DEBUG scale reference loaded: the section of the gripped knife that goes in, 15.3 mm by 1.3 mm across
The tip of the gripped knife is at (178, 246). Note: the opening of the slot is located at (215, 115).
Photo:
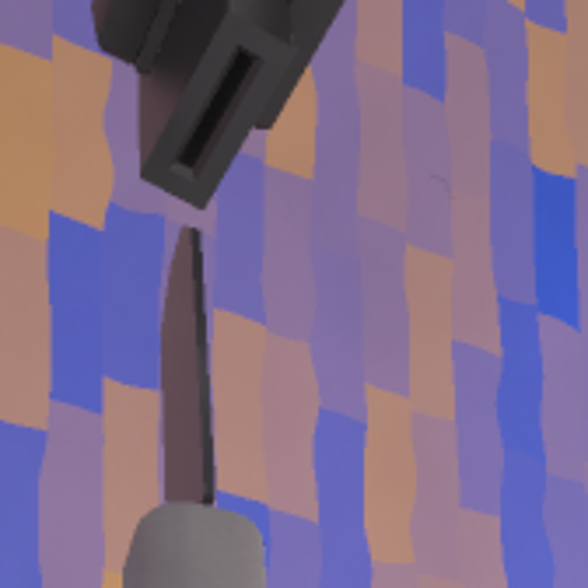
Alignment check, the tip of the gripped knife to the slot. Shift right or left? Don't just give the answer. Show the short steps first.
Tip at (178, 246), slot at (215, 115)
Gap along the axis ≈ 11.9 mm
Pushed straight in, it lands at (175, 194)
Its miss has a component of 43.7 px left
Scale that way ≈ 7.65 px/mm
Offset = 43.7 / 7.65 = 5.7 mm
=> Right

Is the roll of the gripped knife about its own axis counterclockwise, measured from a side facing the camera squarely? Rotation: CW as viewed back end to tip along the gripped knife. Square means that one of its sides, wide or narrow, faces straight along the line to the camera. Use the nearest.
No

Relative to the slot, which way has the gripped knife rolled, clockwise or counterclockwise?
Counterclockwise

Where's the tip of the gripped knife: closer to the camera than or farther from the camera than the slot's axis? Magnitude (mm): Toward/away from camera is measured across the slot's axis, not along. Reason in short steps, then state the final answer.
Tip at (178, 246), slot at (215, 115)
Gap along the axis ≈ 11.9 mm
Pushed straight in, it lands at (175, 194)
Its miss has a component of 76.2 px farther from the camera
Scale that way ≈ 7.53 px/mm
Offset = 76.2 / 7.53 = 10.1 mm
=> Farther, 10.1 mm

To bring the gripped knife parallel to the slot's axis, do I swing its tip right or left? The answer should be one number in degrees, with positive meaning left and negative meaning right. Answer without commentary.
0
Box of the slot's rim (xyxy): [177, 54, 255, 173]
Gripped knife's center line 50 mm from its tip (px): (189, 505)
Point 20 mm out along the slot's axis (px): (221, 204)
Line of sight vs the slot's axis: 28 degrees
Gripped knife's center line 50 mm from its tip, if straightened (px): (189, 505)
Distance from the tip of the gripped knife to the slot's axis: 11.6 mm
